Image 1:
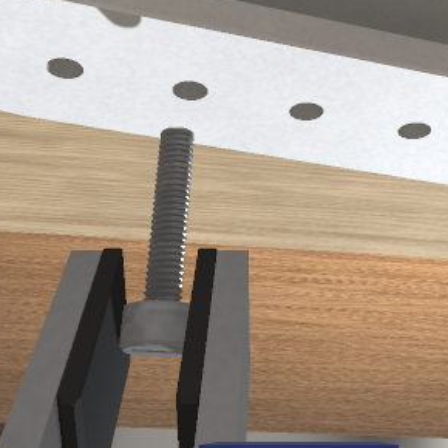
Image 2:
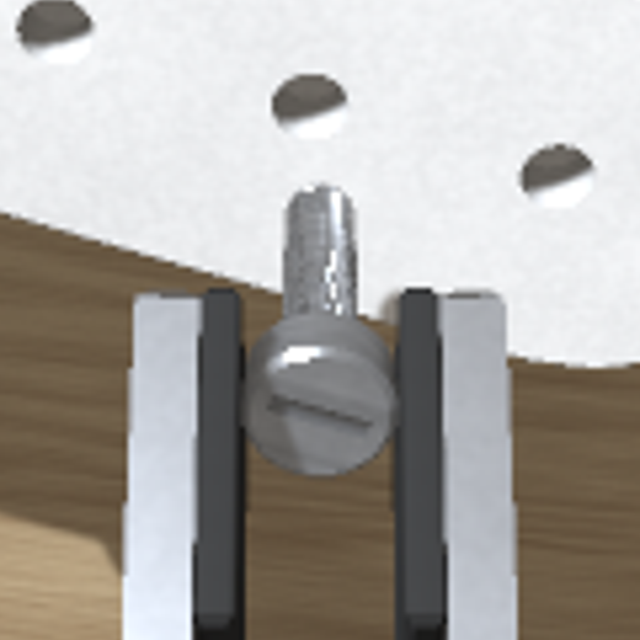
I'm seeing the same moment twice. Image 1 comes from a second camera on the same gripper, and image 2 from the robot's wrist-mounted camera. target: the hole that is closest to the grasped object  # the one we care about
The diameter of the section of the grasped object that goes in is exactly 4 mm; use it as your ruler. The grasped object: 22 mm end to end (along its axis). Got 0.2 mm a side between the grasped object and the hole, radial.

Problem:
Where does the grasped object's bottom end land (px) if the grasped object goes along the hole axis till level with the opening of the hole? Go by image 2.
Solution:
[320, 145]

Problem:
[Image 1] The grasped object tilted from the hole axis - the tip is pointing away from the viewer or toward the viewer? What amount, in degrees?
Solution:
6 degrees toward

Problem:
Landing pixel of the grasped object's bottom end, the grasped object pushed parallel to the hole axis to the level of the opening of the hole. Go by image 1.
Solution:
[183, 78]

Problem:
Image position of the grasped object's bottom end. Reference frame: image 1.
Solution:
[177, 133]

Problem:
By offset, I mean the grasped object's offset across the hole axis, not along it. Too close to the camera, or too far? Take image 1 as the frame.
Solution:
Too close.

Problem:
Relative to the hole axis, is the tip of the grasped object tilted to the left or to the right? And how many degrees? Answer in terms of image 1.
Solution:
1 degree left

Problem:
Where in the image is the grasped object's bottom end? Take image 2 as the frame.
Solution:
[320, 213]

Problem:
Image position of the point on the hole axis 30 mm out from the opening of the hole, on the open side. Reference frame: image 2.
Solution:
[307, 423]

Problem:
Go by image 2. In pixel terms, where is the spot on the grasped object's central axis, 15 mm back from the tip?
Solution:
[320, 345]

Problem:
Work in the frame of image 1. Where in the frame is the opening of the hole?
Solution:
[190, 90]

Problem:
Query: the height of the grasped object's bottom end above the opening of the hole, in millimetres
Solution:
7

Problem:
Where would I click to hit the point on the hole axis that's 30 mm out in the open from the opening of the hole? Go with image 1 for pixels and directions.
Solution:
[163, 360]

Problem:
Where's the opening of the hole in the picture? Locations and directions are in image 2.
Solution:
[310, 106]

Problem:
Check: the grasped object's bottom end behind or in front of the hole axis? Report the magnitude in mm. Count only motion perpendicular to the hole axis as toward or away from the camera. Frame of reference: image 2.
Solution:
3 mm behind

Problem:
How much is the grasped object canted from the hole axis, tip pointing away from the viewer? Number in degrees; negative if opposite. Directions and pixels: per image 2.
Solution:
7

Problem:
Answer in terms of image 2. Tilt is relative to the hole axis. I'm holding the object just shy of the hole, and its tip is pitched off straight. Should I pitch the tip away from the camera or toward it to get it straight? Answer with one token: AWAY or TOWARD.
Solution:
TOWARD
